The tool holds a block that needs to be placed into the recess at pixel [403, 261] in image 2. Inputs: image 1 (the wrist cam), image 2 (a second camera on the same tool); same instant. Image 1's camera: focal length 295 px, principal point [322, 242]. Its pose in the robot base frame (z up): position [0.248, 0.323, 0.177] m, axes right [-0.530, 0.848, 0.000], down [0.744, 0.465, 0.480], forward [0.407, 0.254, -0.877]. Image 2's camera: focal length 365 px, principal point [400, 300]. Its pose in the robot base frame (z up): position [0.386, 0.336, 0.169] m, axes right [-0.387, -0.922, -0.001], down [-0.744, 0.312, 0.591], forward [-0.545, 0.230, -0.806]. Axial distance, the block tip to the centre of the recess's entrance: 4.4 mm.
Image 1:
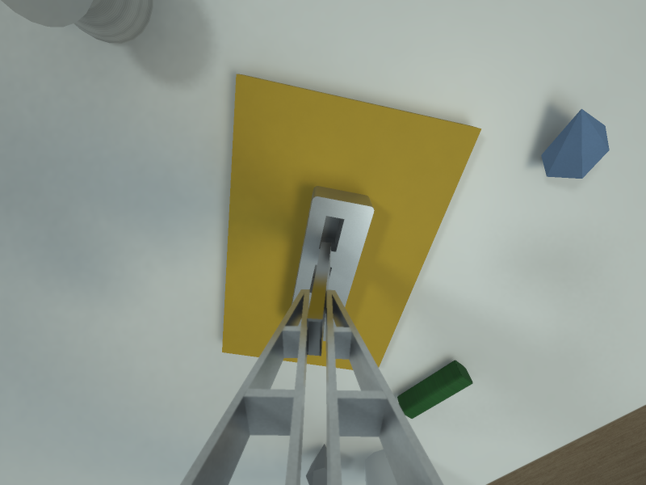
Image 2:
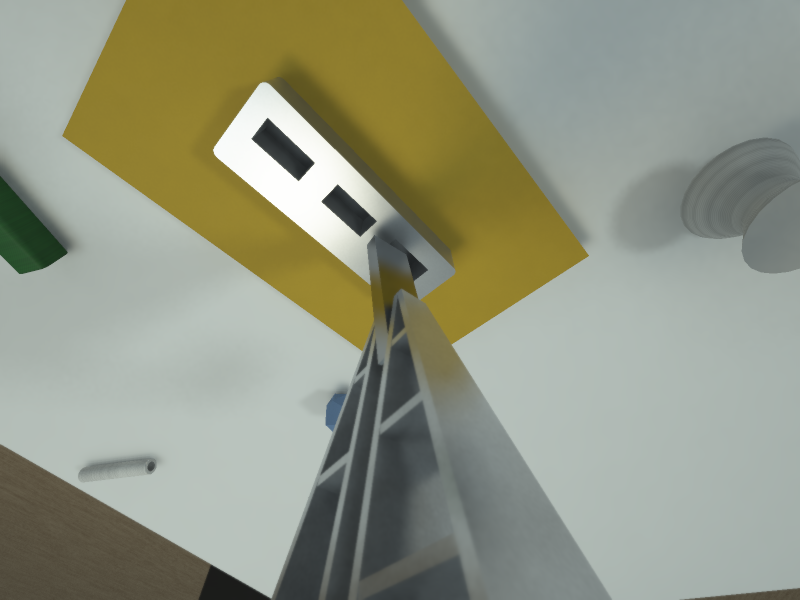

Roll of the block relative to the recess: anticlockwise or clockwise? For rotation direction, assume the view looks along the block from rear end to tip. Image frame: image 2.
Anticlockwise

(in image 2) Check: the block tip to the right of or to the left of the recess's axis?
Left

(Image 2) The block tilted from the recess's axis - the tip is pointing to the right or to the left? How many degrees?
Left, 7 deg

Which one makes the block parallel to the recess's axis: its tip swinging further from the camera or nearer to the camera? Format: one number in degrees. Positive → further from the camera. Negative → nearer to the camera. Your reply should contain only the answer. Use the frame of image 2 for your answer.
0

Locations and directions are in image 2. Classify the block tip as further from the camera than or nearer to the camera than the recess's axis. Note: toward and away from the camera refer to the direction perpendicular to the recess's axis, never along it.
Nearer

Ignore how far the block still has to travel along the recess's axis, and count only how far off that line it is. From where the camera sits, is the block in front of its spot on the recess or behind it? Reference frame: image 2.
in front
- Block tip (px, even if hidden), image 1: [326, 255]
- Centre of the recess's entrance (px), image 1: [331, 234]
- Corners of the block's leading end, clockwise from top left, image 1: [322, 242], [330, 243], [329, 267], [322, 266]
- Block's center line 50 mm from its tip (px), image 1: [318, 307]
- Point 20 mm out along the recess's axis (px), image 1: [332, 252]
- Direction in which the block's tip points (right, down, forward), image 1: [0.07, -0.39, 0.92]
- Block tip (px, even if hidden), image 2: [386, 249]
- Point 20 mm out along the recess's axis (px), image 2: [404, 287]
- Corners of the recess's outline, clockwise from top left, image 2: [378, 253], [395, 238], [428, 269], [411, 282]
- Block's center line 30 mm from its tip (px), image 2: [394, 289]
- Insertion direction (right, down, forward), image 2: [0.00, -0.59, 0.81]
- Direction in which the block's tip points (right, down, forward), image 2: [-0.12, -0.59, 0.80]
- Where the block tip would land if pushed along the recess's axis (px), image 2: [387, 244]
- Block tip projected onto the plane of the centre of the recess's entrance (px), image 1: [325, 251]
